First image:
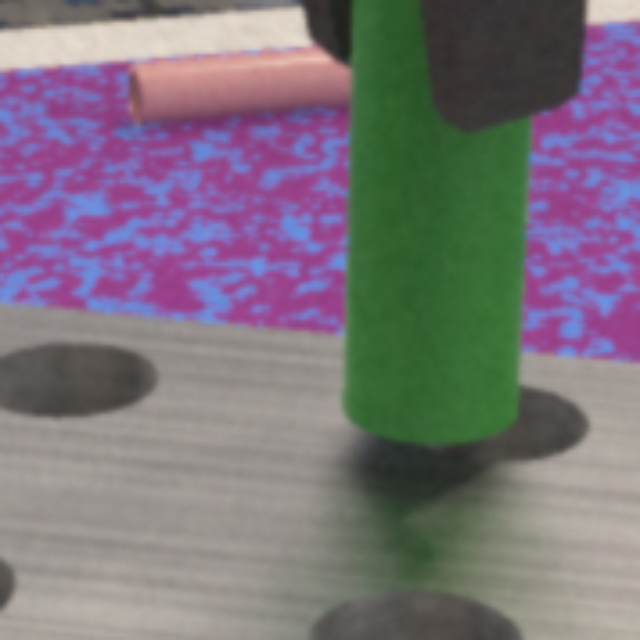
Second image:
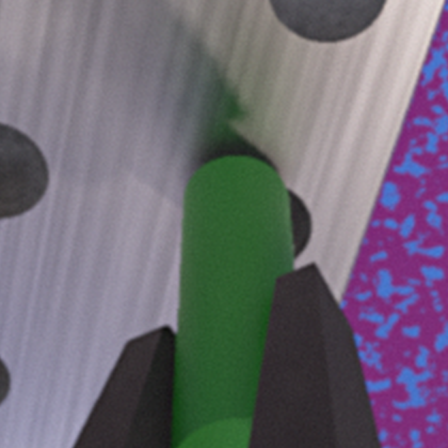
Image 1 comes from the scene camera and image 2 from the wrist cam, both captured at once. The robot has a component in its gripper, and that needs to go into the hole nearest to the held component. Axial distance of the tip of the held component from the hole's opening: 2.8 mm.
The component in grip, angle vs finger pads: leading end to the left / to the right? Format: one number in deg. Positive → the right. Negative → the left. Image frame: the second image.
-1.6

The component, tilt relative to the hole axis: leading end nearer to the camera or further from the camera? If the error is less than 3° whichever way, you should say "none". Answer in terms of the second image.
none

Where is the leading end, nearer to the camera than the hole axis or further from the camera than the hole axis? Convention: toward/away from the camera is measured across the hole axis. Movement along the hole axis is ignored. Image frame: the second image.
nearer

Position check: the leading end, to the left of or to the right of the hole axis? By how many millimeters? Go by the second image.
left, 3 mm

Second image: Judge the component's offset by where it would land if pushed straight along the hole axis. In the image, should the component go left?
No
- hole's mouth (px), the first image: [496, 421]
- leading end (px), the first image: [430, 408]
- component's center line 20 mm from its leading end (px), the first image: [438, 192]
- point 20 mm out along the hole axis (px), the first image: [505, 212]
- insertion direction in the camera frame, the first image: [-0.04, 0.94, 0.35]
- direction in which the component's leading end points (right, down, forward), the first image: [-0.05, 0.95, 0.31]
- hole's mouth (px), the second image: [257, 227]
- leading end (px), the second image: [235, 201]
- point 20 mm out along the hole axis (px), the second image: [256, 307]
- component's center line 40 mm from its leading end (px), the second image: [239, 383]
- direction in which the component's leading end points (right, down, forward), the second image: [-0.08, -0.53, 0.84]
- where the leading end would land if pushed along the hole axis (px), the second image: [236, 191]
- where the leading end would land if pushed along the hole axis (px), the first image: [429, 437]

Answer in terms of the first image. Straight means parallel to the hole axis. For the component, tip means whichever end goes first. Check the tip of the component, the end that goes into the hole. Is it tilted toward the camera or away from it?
Toward the camera

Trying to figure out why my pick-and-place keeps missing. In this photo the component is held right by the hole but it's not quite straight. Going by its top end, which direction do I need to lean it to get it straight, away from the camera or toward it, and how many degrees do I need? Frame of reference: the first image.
Toward the camera, 2.2°
